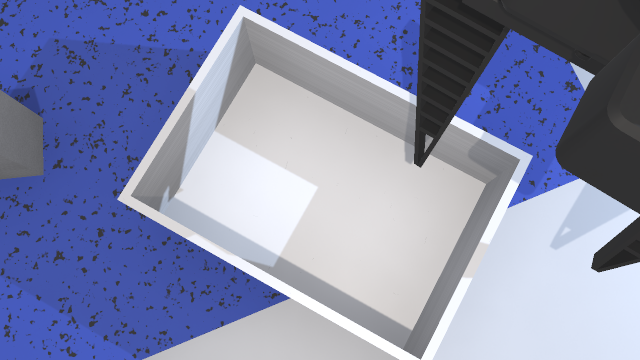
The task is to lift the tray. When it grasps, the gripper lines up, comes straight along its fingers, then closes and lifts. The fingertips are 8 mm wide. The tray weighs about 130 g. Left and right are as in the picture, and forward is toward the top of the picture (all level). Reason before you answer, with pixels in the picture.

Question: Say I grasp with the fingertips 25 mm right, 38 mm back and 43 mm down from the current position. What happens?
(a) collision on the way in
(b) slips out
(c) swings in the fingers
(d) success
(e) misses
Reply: Open fingertips: [466, 263] and [613, 352]
Their height above the table: 24 mm
Way in: a finger hits the tray at [505, 210].
Answer: a
